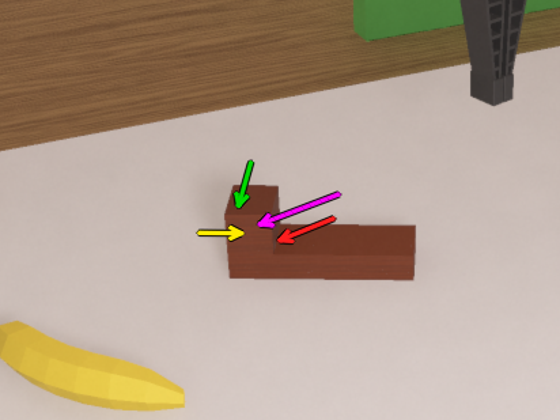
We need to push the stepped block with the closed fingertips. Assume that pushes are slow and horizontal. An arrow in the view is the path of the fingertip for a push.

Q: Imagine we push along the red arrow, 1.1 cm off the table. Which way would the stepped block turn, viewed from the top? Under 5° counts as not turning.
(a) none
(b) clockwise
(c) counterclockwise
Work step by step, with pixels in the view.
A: The push goes from (333, 218) to (280, 240).
In the view, it goes mostly left.
The center of mass is at (304, 242). Projected to the push's height, it's at (304, 247).
The push's line passes above the center of mass.
Pushing left, above the center of mass, turns it counterclockwise.
Answer: c
